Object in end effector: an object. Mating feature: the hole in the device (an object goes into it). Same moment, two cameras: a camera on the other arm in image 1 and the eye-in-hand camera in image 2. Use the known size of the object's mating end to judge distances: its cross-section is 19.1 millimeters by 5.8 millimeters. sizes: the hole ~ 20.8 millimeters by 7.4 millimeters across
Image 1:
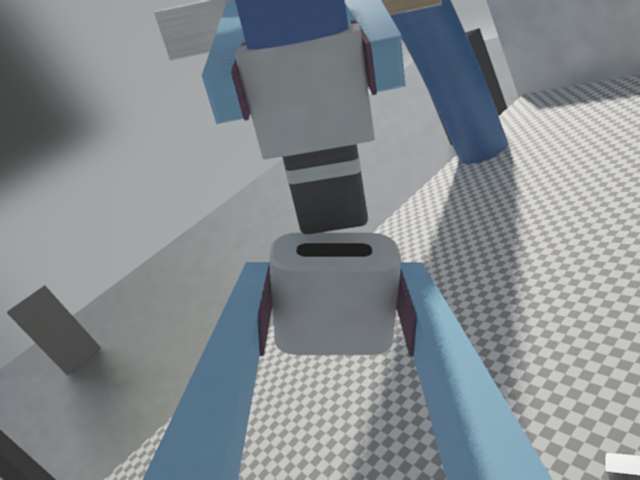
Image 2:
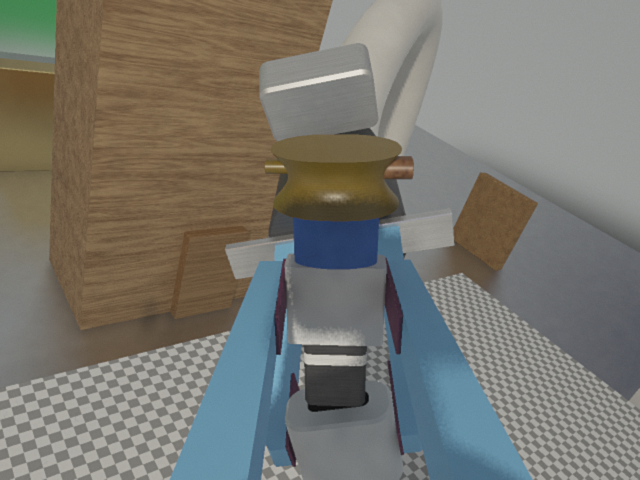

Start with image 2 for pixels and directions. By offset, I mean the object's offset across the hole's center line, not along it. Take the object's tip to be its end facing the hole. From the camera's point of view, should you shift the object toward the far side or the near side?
The far side
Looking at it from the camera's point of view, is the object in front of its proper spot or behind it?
front
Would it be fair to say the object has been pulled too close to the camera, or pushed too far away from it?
pulled
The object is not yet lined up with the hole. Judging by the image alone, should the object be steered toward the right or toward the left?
Toward the right
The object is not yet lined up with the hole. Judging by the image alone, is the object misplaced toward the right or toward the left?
Toward the left
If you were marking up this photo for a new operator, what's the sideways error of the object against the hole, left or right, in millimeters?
Left, 0.9 mm
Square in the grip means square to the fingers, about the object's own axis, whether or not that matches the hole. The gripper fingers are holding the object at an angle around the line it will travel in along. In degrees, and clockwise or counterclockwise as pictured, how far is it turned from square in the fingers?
3 degrees, clockwise
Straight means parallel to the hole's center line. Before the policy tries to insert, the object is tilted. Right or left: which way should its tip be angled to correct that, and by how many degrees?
Right, 11 degrees
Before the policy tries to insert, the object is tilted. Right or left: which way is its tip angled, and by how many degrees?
Left, 11 degrees
